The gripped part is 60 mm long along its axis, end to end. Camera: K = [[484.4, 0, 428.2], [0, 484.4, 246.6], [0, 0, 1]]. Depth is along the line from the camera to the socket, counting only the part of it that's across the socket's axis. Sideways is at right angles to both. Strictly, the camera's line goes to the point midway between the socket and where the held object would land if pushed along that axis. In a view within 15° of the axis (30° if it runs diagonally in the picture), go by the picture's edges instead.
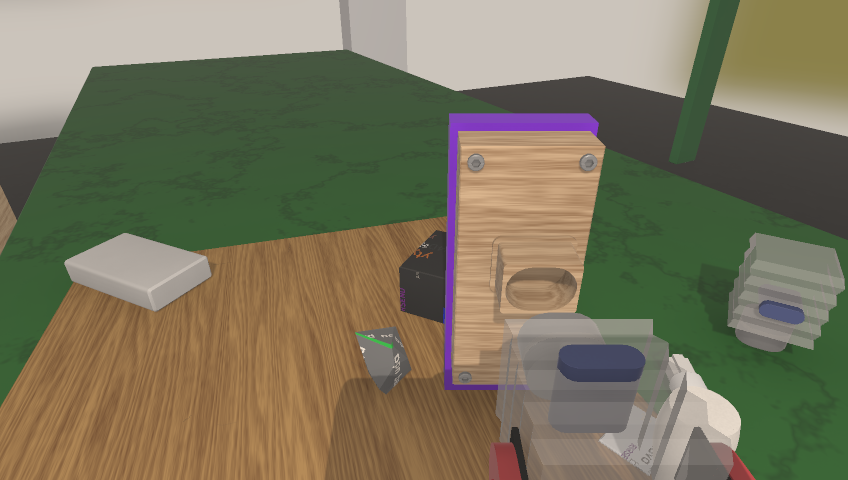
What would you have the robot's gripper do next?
It's lined up and straight, so slide it straight in.

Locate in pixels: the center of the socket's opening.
[541, 289]

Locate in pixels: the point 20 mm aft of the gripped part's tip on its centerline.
[573, 380]

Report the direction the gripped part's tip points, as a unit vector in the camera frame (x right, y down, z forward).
[0.00, -0.50, 0.87]

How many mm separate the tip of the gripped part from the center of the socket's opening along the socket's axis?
25.3 mm

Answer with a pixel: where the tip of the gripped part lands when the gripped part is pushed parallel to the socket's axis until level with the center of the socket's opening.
[541, 289]
